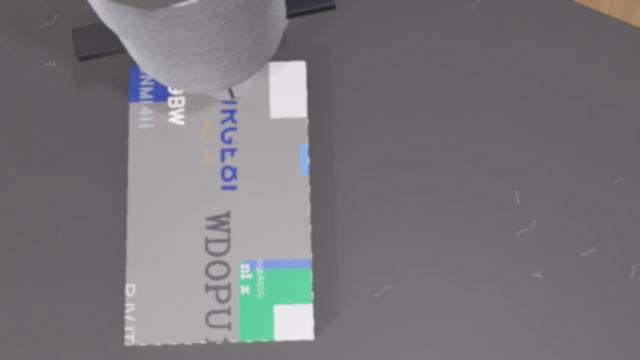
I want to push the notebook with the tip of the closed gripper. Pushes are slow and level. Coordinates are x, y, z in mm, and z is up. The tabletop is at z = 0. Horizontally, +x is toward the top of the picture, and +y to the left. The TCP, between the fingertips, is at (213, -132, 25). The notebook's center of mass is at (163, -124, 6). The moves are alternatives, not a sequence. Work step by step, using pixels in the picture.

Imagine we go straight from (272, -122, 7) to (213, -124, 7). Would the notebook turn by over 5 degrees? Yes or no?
Center of mass: (219, 199)
Path: (220, 2) to (221, 105)
Looking along the push, its line passes 1 mm left of the center of mass.
That leaves almost no lever to turn it.
Answer: No

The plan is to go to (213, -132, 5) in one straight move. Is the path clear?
Path of the gripper's tip: (232, 95) to (237, 107)
Height above the table: 25 mm to 5 mm
After 14 mm, a finger hits the notebook at (234, 107).
Answer: No

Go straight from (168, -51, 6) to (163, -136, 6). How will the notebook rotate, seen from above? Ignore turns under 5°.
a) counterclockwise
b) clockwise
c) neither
Center of mass: (219, 199)
Path: (78, 189) to (241, 199)
Looking along the push, its line passes 1 mm left of the center of mass.
That leaves almost no lever to turn it.
Answer: c

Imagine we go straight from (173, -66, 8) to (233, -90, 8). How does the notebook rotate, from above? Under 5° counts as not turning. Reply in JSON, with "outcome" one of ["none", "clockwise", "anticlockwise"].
Center of mass: (219, 199)
Path: (108, 179) to (158, 69)
Looking along the push, its line passes 58 mm left of the center of mass.
Pushing on the left turns it clockwise.
Answer: {"outcome": "clockwise"}

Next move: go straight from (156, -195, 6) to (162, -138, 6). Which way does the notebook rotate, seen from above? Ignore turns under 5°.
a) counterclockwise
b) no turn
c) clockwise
Center of mass: (219, 199)
Path: (355, 213) to (245, 200)
Looking along the push, its line passes 1 mm right of the center of mass.
That leaves almost no lever to turn it.
Answer: b

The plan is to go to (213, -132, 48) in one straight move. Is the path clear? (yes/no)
Path of the gripper's tip: (232, 95) to (227, 80)
Height above the table: 25 mm to 48 mm
Nothing is in the way.
Answer: yes
